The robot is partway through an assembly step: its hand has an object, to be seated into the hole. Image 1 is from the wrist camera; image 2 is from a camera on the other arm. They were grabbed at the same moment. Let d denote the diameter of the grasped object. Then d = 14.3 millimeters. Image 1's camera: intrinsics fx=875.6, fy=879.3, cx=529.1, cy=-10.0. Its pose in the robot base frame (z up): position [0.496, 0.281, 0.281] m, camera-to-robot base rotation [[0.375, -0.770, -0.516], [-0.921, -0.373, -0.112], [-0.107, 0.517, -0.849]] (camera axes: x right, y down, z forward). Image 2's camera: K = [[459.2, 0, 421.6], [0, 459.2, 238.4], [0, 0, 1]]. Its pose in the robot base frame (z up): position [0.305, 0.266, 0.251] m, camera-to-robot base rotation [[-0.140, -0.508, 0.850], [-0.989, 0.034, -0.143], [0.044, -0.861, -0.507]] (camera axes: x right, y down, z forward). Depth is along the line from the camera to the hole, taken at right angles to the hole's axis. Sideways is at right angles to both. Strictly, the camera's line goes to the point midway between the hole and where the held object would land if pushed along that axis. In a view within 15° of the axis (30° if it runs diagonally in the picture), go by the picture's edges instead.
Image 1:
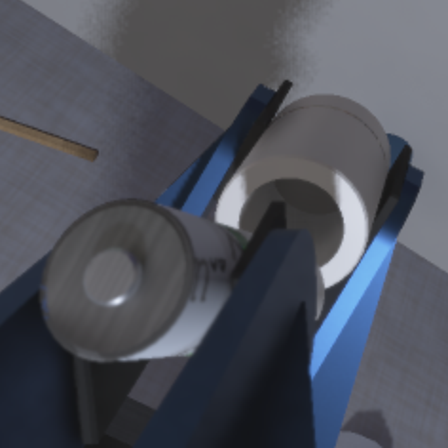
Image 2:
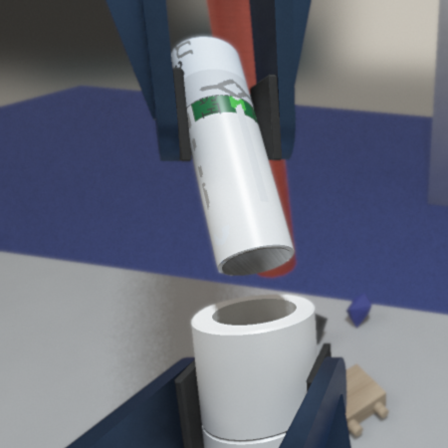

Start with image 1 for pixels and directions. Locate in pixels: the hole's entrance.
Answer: [291, 226]

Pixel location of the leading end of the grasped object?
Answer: [276, 295]

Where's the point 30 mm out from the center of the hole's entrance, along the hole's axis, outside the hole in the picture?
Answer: [234, 344]

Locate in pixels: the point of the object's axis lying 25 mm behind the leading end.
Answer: [214, 288]

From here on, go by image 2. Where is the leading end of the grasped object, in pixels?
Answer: [257, 262]

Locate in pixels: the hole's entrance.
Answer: [255, 310]

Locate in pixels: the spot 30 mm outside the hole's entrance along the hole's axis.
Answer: [244, 164]

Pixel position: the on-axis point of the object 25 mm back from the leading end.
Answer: [229, 153]

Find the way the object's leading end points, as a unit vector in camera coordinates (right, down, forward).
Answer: [0.34, 0.90, -0.29]

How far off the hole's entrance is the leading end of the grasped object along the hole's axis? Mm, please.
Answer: 11.3 mm

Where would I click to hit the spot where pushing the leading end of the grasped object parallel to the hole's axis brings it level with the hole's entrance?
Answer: [261, 317]

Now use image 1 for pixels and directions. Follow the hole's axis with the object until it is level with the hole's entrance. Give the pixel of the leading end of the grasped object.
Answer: [294, 255]

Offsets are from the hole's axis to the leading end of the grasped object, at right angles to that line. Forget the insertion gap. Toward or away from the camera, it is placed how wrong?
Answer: Too far away from the camera

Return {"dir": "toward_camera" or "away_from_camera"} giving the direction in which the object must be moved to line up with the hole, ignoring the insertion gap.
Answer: {"dir": "toward_camera"}

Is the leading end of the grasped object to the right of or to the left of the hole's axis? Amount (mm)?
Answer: 2.3 mm right

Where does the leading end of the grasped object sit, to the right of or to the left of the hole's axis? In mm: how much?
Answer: 2.3 mm right

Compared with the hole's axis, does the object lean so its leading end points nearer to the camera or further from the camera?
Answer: further

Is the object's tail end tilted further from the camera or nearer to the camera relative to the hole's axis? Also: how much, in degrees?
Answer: 30° nearer

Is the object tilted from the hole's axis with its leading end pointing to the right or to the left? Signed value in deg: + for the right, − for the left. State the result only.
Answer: 17

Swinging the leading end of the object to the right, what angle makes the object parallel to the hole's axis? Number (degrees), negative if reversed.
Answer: -17

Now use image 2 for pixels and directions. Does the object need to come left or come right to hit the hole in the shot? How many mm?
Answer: Left, 1.1 mm

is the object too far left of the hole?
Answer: no
